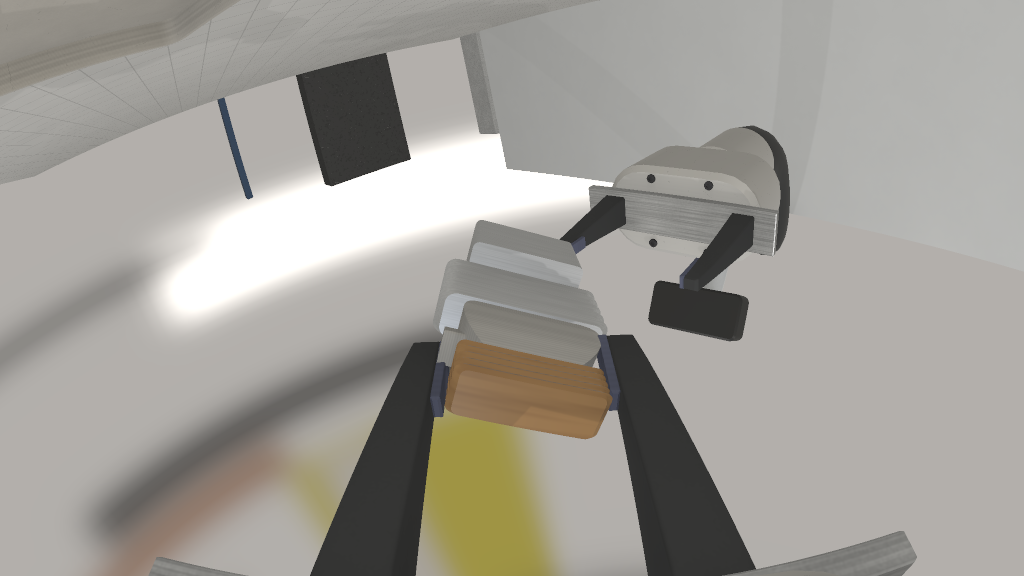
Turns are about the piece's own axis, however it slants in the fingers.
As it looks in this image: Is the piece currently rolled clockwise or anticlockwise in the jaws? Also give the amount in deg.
Clockwise, 17.9°
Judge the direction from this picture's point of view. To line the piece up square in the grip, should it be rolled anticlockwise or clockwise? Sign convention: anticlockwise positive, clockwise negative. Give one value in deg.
17.9
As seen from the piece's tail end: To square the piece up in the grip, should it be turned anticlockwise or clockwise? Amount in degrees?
Anticlockwise, 17.9°
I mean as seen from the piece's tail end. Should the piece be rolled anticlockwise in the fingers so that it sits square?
Yes
